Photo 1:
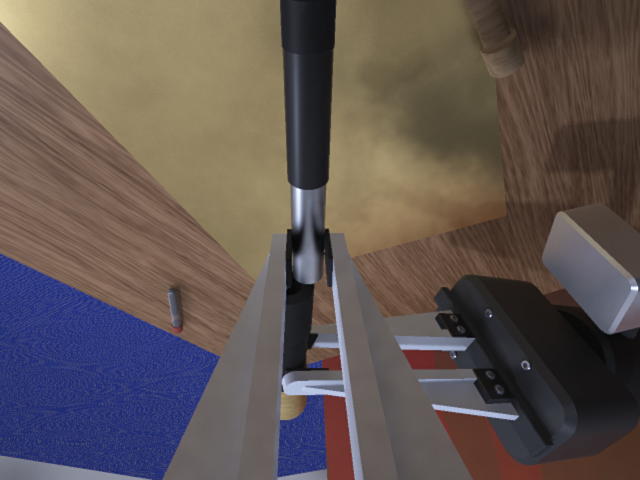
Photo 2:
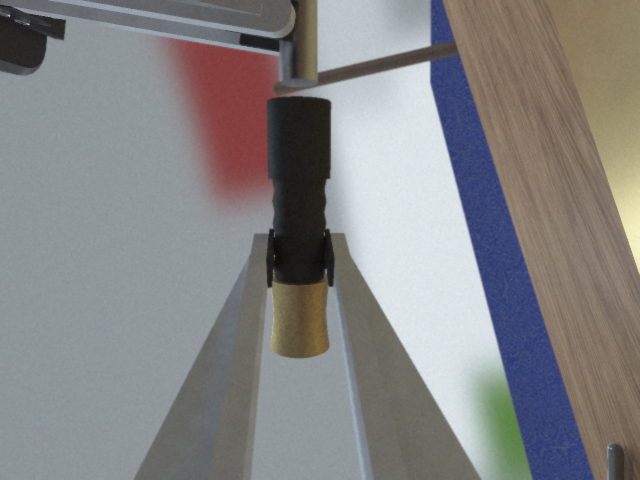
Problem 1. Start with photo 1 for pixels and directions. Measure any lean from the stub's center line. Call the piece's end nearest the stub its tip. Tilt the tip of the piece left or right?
Left
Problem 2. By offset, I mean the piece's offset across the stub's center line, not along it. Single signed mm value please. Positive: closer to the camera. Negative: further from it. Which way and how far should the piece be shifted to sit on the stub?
-1.4
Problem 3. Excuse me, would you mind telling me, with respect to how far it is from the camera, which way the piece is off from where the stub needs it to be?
Too near the camera
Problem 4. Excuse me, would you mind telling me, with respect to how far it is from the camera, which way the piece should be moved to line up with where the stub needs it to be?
Farther from the camera
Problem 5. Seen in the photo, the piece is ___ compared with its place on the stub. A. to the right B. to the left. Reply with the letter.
B
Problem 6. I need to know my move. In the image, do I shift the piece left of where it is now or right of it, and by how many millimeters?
Right of it, 7.8 mm
